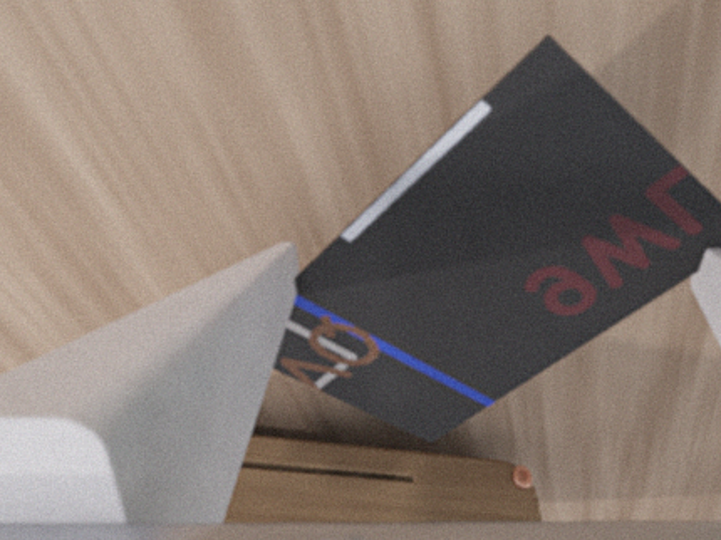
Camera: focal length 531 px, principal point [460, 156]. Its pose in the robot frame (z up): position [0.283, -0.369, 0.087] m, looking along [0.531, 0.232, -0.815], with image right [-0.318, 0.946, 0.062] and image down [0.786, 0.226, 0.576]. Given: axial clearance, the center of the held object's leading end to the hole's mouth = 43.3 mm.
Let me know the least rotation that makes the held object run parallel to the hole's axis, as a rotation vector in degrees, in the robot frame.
[0, 1, 25]
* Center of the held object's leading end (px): [337, 397]
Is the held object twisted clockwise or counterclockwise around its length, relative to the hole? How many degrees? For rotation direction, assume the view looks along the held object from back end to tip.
3° clockwise
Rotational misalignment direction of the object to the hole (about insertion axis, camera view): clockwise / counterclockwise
clockwise
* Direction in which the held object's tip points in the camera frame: [-0.68, 0.63, 0.38]
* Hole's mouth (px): [315, 469]
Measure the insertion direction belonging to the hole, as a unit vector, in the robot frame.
[1.00, 0.00, 0.00]
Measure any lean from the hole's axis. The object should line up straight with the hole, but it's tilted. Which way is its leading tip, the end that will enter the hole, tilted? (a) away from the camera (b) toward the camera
b
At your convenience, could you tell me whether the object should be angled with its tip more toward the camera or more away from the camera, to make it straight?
Away
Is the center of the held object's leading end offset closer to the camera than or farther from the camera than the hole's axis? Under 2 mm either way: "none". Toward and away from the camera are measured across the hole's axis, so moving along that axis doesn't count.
Closer
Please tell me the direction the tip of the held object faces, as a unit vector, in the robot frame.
[0.91, -0.42, 0.01]
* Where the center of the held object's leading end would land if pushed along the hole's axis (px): [305, 488]
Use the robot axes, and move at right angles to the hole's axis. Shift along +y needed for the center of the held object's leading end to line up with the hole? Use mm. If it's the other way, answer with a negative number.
2.0
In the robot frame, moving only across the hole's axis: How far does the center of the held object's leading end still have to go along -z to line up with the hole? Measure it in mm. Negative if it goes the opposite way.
4.7
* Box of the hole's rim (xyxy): [211, 457, 411, 481]
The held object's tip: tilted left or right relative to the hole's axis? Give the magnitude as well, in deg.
24° left
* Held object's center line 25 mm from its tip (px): [411, 340]
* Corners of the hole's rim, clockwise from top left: [212, 457], [411, 475], [410, 481], [211, 463]
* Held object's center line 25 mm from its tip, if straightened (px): [362, 326]
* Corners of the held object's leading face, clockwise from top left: [232, 346], [426, 437], [426, 441], [230, 350]
